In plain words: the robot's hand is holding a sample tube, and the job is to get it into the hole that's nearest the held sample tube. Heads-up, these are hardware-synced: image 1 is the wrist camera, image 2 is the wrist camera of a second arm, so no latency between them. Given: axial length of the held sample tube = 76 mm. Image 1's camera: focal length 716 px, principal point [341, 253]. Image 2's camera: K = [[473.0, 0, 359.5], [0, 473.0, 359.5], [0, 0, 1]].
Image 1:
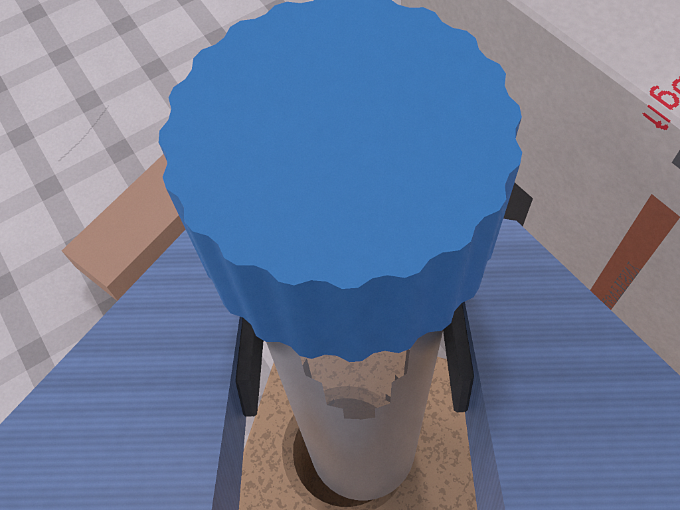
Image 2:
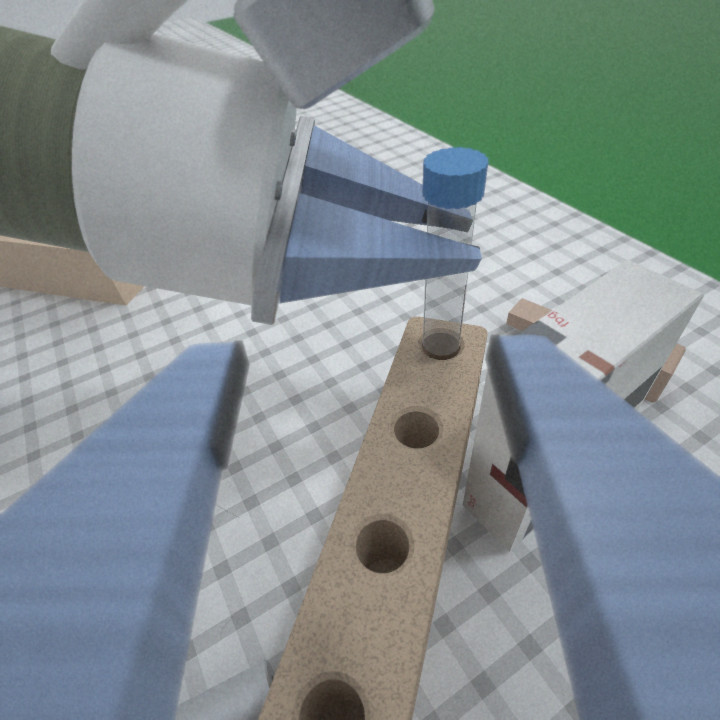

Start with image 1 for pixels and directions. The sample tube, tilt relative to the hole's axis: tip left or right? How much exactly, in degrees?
0 degrees
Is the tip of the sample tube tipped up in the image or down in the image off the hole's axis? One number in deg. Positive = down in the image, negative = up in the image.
0
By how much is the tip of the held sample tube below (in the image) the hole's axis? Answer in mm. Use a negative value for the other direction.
0
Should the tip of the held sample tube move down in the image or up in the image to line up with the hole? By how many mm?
0 mm
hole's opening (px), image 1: [346, 448]
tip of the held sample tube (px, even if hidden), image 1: [362, 447]
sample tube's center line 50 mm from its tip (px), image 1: [353, 315]
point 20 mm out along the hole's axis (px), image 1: [339, 413]
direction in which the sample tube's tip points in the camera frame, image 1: [0.04, 0.46, 0.89]
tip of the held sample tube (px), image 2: [441, 343]
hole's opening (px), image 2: [441, 343]
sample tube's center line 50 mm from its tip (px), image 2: [449, 237]
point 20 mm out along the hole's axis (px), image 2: [443, 306]
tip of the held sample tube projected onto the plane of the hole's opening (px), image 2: [440, 347]
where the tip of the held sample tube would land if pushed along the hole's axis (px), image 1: [363, 450]
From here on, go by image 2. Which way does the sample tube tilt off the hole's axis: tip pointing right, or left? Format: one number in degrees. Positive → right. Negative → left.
0
